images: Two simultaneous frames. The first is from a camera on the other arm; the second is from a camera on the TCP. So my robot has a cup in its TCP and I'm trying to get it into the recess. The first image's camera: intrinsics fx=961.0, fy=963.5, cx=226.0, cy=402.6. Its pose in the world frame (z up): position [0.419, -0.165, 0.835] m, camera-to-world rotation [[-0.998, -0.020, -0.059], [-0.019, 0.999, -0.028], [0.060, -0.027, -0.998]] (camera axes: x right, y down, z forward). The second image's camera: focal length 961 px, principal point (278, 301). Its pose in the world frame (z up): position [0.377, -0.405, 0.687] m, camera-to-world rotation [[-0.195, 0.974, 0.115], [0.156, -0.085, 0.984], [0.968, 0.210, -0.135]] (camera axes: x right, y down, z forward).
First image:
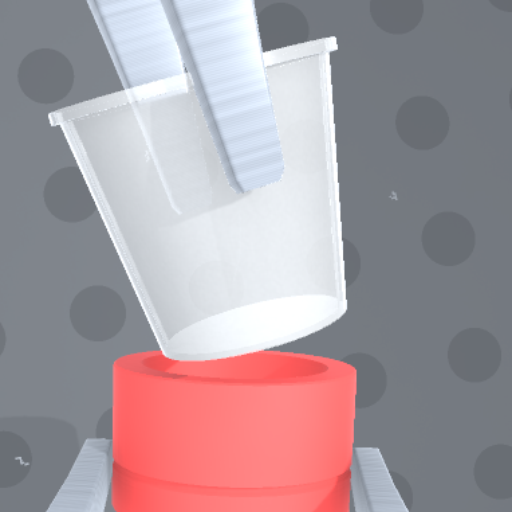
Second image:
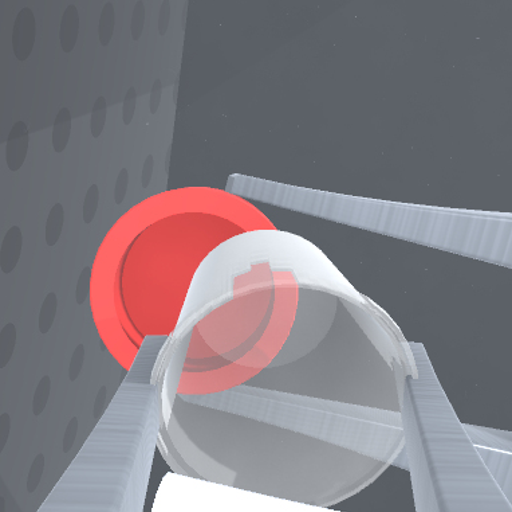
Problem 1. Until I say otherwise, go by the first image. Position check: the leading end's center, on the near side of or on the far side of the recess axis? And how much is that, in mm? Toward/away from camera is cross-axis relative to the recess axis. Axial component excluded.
near side, 16.5 mm
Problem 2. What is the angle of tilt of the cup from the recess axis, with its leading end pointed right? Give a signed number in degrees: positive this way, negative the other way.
16
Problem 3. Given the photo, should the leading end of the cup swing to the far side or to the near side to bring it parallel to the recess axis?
near side
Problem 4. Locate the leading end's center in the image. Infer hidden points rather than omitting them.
(253, 327)
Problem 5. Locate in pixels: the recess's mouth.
(235, 364)
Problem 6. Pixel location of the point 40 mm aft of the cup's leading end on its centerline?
(200, 115)
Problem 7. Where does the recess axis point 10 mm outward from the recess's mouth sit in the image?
(236, 316)
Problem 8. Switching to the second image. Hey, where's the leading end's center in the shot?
(264, 301)
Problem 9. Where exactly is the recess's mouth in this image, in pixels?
(194, 292)
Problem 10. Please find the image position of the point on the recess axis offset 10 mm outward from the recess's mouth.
(192, 298)
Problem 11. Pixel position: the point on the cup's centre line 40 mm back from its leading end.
(281, 386)
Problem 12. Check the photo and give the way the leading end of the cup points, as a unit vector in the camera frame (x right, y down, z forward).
[-0.10, -0.42, 0.90]
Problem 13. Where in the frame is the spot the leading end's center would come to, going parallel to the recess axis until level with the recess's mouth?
(263, 296)
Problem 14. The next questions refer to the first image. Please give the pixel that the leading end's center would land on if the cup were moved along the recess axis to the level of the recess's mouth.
(252, 376)
